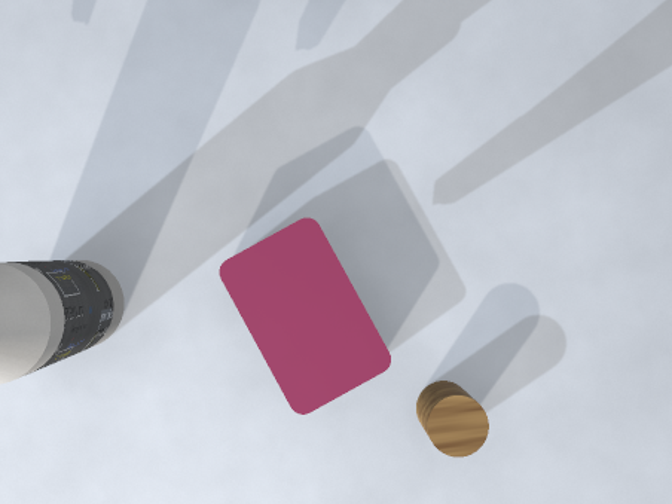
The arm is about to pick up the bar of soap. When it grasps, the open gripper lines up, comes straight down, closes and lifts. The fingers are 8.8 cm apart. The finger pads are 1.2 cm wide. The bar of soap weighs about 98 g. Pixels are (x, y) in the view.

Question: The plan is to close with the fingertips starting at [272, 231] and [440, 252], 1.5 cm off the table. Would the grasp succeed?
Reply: No.
